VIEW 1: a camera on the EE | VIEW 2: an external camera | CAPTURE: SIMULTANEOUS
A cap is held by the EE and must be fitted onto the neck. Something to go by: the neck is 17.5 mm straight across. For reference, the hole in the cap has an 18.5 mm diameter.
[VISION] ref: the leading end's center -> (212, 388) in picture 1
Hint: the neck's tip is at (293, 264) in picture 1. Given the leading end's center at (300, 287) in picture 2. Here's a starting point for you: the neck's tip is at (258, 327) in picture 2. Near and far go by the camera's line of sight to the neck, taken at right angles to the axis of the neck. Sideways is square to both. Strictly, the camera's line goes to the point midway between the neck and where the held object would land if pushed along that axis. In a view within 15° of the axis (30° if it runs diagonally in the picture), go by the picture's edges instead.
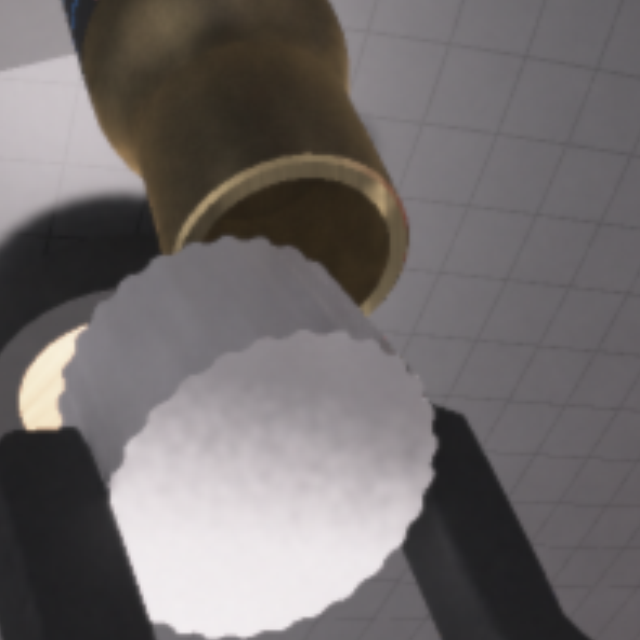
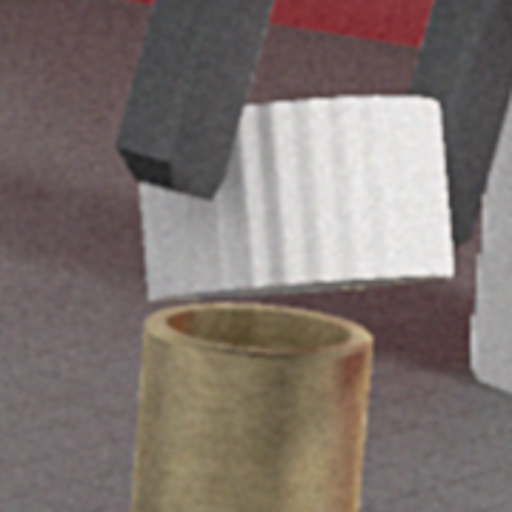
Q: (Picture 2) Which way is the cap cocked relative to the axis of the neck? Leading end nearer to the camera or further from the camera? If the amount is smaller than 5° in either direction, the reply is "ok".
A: Nearer

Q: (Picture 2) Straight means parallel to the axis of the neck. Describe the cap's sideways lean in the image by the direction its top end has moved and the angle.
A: Left, 9°

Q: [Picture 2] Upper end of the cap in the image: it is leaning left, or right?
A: left

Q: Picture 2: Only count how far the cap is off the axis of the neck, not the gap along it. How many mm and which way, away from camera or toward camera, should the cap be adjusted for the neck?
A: 8 mm away from the camera.

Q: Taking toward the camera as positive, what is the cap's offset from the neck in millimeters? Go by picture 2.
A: 8 mm

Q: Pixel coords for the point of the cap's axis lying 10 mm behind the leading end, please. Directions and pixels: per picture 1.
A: (262, 472)

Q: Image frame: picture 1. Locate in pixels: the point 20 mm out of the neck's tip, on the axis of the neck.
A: (365, 496)

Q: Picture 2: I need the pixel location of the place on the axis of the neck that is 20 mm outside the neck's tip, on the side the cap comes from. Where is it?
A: (279, 68)

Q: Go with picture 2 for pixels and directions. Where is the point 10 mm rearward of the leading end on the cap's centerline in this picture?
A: (289, 151)

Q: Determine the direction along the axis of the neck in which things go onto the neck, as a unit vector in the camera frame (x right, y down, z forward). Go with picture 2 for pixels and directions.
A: [-0.08, 0.98, 0.17]

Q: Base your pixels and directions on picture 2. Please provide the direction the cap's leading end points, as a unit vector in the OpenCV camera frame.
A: [0.08, 0.99, -0.07]

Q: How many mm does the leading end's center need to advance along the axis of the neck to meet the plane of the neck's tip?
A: 5 mm

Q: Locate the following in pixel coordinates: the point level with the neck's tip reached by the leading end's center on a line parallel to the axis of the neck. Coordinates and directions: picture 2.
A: (295, 354)

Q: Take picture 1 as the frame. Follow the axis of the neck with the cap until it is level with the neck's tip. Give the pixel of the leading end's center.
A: (200, 336)

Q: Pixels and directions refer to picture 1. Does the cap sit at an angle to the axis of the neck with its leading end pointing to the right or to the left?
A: Left

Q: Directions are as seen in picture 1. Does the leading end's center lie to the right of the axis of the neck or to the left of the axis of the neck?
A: Left

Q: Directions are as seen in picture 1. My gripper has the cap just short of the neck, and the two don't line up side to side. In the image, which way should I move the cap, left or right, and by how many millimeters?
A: Right, 8 mm
